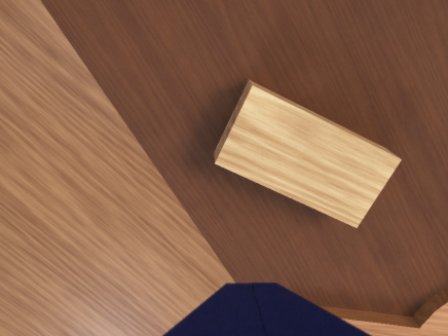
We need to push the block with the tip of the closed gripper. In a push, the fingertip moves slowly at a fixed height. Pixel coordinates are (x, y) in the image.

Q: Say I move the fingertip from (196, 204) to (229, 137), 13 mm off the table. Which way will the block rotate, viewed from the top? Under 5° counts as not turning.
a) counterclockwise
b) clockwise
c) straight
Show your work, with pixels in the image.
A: In the image, it goes mostly up.
The center of mass is at (303, 155).
The push's line passes left of the center of mass.
Pushing up, left of the center of mass, turns it clockwise.
Answer: b
